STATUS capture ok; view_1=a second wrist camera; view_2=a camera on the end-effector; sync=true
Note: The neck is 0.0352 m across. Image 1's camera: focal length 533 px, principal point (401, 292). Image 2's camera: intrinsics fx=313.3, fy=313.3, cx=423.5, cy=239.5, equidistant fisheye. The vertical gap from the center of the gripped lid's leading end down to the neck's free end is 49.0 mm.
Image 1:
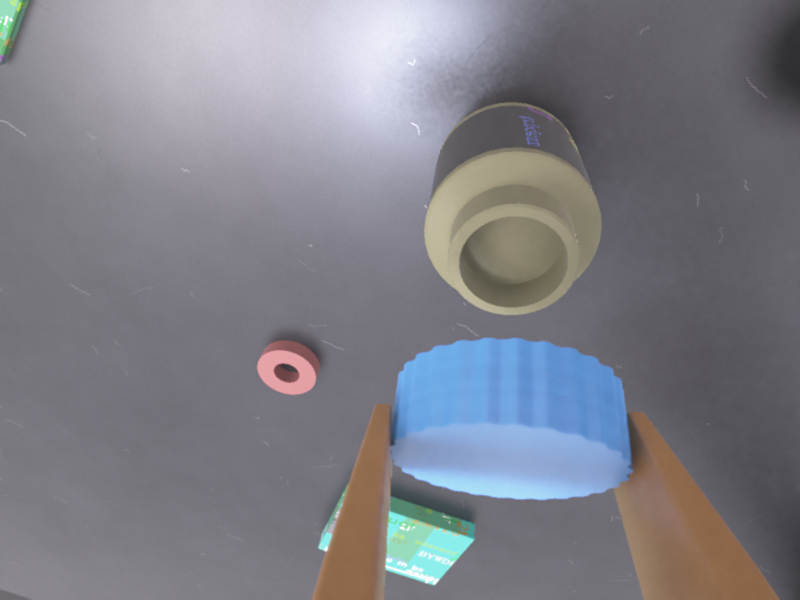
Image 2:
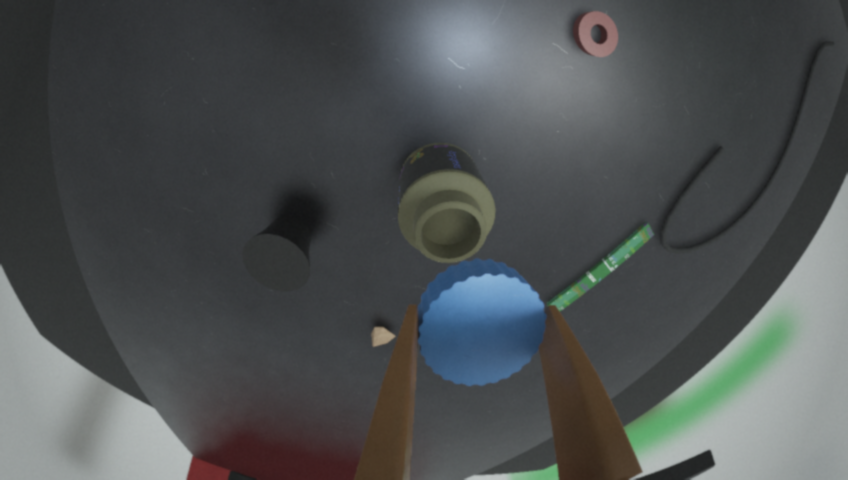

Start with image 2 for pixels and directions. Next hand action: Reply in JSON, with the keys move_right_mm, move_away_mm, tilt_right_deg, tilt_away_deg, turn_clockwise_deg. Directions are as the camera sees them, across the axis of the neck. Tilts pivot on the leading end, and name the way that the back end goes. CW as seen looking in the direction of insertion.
{"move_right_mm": -3.0, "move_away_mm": -1.8, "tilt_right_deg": -5, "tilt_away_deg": 20, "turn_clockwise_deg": 0}
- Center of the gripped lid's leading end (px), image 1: (506, 392)
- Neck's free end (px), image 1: (512, 264)
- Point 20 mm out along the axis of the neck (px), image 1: (516, 308)
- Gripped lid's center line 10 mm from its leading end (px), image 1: (505, 442)
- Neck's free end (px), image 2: (451, 234)
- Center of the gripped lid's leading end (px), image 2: (476, 314)
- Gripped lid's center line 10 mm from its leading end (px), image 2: (482, 328)
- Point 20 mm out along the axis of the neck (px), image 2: (456, 261)
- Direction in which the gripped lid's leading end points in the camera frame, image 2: [-0.05, -0.25, 0.97]
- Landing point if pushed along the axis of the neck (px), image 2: (458, 236)
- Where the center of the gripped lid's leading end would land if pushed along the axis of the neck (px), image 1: (500, 260)
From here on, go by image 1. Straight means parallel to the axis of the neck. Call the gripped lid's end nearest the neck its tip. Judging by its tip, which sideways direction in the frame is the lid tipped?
Right
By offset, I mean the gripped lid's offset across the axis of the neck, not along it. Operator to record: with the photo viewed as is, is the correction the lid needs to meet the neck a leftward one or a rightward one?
Rightward
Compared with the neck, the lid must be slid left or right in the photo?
Right
